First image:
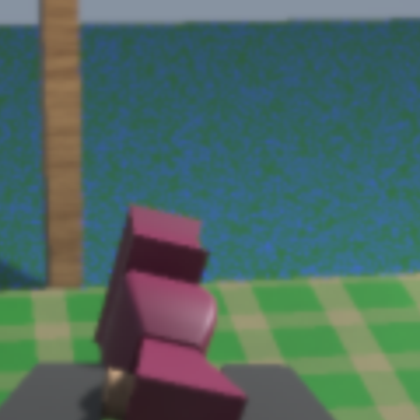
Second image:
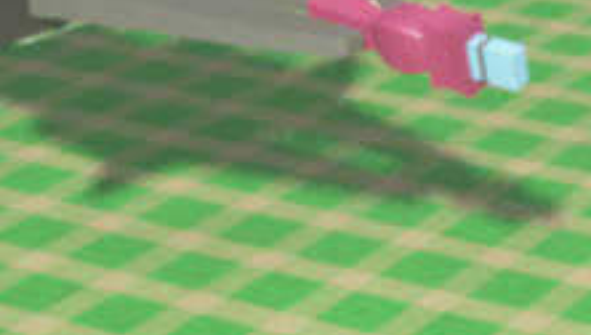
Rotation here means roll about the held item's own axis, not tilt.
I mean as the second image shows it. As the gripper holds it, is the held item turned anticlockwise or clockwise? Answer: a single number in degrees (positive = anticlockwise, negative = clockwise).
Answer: 15
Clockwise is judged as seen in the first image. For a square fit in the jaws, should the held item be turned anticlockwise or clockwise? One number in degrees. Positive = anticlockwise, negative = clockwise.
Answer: 15
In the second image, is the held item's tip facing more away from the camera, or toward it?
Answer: toward
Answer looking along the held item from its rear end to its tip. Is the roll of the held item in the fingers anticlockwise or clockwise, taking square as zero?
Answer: clockwise
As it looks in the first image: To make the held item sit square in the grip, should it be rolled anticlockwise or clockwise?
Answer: anticlockwise
